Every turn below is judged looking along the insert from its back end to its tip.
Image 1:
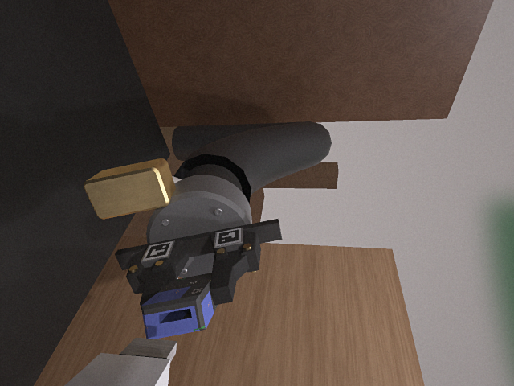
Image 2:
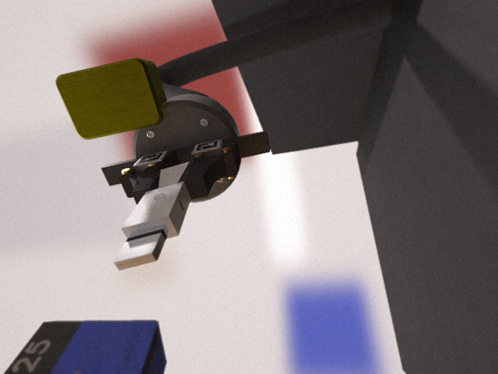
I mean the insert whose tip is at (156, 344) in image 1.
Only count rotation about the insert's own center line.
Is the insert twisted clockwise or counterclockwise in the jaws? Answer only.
Clockwise

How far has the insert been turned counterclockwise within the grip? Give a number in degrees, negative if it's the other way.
-5
